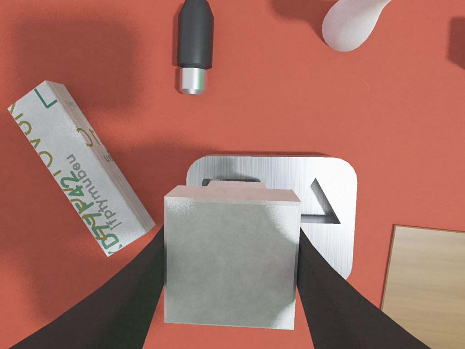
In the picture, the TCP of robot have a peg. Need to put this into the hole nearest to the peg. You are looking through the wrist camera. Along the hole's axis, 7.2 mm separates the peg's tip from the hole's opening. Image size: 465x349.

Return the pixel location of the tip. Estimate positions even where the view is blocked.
(237, 209)
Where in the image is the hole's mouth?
(229, 206)
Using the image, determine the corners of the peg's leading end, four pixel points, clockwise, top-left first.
(209, 180), (266, 182), (264, 237), (208, 235)
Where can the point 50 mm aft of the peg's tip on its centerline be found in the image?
(232, 247)
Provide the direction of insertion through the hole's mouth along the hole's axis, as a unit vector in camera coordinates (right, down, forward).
[0.08, -0.13, 0.99]
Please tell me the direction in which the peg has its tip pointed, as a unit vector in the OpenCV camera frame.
[0.05, -0.14, 0.99]
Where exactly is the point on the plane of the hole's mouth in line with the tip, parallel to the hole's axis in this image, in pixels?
(238, 206)
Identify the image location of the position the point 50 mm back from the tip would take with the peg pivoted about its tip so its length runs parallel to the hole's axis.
(227, 245)
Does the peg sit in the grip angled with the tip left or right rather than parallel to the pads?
Right
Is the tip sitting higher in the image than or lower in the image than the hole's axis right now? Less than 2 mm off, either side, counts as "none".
none
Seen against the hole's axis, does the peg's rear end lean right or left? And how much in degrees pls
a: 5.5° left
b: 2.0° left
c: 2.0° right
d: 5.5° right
c
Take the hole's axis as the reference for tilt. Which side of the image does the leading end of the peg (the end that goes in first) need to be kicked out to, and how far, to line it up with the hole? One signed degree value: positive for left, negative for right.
-2.0°
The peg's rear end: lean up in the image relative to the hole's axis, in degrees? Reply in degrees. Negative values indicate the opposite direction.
-0.6
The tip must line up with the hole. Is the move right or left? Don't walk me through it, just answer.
Left
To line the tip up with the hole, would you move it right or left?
Left
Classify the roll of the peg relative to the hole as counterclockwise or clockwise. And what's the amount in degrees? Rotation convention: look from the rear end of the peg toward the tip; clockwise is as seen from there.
Clockwise, 1.4°
